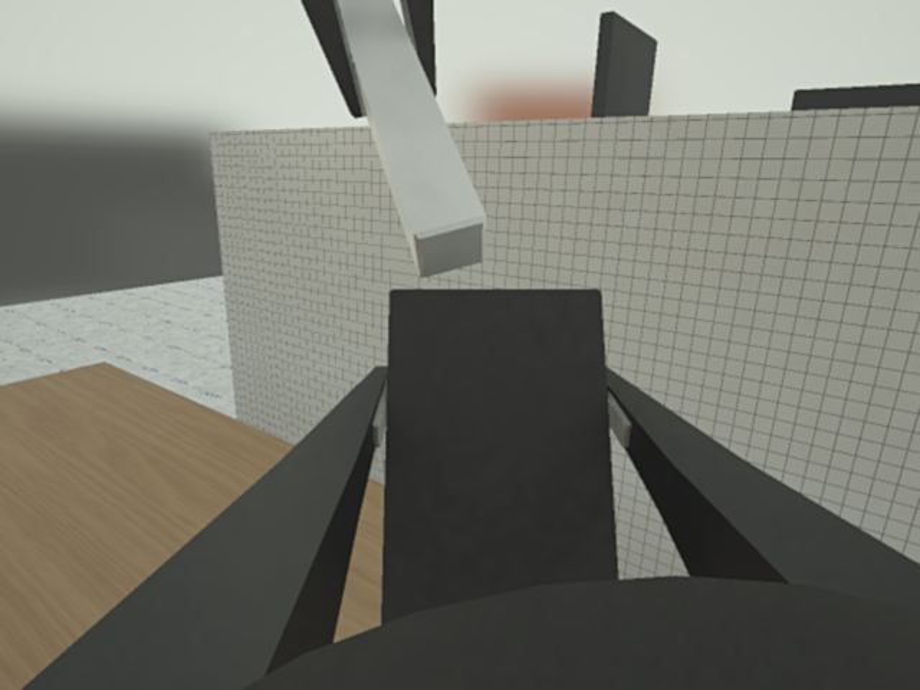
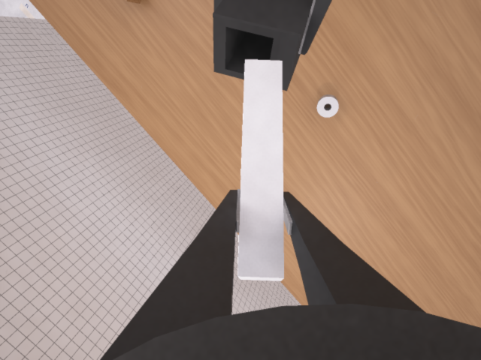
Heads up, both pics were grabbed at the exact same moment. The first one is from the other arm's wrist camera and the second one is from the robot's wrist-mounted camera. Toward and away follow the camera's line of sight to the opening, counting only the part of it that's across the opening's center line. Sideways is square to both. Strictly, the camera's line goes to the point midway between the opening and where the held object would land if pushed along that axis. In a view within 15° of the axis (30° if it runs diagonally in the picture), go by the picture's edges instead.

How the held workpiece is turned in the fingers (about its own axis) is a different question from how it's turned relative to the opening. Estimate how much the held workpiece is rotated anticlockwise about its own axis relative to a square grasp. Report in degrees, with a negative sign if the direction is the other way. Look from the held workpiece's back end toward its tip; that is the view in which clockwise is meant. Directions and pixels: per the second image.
0
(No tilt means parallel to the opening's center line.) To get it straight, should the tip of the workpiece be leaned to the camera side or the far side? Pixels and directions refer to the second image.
Lean it 11° to the far side.
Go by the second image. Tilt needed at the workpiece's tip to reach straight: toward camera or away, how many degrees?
Away, 11°
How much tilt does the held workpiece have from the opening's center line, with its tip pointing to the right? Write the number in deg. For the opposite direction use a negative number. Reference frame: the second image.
-21
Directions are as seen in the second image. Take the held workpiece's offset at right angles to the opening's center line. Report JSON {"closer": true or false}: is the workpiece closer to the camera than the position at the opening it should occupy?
{"closer": true}
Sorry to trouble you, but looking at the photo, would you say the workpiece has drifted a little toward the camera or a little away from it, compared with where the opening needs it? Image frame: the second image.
toward
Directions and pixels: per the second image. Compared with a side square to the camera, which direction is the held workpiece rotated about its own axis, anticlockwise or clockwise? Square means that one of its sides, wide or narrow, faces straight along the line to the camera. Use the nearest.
Clockwise
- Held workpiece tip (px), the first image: (452, 251)
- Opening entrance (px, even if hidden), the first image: (500, 310)
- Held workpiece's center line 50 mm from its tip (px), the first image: (397, 104)
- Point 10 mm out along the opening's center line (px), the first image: (499, 267)
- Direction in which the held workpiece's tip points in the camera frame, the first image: [0.29, 0.84, -0.46]
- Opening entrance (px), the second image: (247, 54)
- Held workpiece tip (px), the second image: (261, 70)
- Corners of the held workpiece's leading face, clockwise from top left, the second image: (247, 59), (279, 60), (275, 80), (246, 79)
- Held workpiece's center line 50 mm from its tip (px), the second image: (260, 176)
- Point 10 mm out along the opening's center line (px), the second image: (241, 67)
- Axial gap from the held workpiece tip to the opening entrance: 12.5 mm
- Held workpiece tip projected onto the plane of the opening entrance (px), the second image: (269, 54)
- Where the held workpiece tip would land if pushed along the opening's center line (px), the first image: (452, 306)
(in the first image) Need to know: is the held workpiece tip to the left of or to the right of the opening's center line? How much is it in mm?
Left, 10.4 mm
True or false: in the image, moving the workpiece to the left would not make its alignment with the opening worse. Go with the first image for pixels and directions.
False
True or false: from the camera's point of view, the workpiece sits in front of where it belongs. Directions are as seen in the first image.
True
